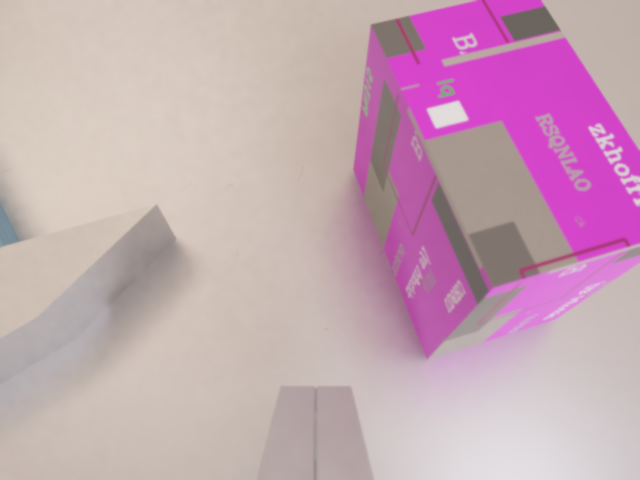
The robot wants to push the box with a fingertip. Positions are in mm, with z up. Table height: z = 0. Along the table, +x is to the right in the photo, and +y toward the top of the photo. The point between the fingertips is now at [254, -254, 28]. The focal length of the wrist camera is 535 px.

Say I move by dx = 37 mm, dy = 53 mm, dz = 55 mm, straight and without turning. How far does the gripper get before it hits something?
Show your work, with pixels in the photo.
Path of the gripper's tip: [315, 425] to [512, 98]
Height above the table: 28 mm to 83 mm
After 48 mm, a finger hits the box at [456, 216].
Answer: About 48 mm

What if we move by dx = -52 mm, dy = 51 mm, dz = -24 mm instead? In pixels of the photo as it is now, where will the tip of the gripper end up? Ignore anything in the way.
[152, 264]
